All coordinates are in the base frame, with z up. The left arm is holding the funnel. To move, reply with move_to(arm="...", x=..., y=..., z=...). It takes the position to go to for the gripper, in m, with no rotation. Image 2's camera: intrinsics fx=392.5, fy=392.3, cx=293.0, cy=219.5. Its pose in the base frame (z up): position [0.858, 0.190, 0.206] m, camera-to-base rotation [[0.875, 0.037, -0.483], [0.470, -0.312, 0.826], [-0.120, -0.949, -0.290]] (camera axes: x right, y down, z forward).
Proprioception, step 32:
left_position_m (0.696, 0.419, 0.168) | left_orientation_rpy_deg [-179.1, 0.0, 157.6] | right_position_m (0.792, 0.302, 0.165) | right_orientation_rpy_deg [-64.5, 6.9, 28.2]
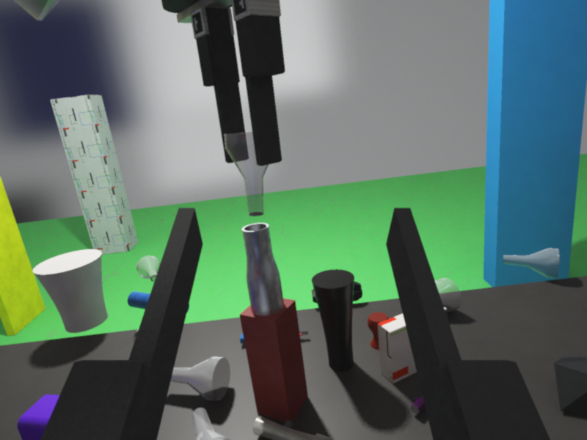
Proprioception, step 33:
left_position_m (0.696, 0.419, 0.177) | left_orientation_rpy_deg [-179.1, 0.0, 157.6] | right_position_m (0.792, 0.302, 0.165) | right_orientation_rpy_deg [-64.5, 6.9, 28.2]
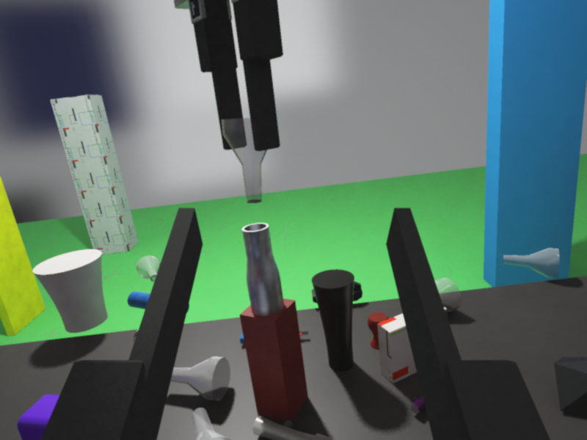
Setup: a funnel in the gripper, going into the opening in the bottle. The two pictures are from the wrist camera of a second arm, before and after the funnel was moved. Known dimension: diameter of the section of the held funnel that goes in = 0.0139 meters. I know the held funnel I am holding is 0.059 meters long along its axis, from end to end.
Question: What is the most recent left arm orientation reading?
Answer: [-179.1, 0.0, 157.6]
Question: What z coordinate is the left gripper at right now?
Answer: 0.177
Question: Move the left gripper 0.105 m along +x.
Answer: move_to(arm="left", x=0.801, y=0.419, z=0.177)
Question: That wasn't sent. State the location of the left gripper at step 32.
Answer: (0.696, 0.419, 0.168)
